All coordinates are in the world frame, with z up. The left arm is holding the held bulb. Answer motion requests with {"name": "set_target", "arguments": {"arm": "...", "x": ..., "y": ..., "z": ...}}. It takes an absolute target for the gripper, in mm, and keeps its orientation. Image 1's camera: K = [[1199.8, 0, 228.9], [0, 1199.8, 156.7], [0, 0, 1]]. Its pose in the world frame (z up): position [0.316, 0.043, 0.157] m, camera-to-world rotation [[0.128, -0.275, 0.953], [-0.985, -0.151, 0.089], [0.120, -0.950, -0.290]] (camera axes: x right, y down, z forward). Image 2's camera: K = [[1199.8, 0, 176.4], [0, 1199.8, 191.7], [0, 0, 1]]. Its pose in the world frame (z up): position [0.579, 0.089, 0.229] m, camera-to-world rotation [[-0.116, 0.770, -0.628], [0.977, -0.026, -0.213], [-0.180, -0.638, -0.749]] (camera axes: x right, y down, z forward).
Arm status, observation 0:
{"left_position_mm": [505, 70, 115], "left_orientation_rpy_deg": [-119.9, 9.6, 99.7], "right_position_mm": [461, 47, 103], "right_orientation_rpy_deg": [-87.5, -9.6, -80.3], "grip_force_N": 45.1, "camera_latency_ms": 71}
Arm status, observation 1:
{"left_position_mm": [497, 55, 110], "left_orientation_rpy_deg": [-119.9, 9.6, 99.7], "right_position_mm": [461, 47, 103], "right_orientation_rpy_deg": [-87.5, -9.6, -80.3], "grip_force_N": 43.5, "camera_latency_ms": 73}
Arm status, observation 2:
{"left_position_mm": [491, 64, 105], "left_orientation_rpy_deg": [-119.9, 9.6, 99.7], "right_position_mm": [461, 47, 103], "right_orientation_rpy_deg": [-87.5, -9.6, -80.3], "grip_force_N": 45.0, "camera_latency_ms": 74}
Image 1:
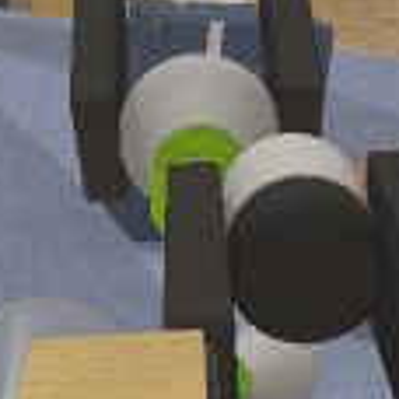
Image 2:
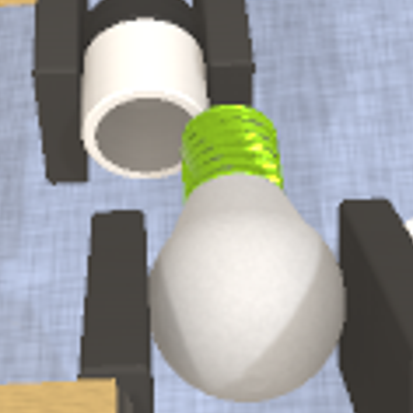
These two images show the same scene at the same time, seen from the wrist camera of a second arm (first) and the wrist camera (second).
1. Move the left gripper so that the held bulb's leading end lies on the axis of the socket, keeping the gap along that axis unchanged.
{"name": "set_target", "arguments": {"arm": "left", "x": 493, "y": 53, "z": 108}}
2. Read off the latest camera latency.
74 ms
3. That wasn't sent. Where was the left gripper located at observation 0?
[505, 70, 115]
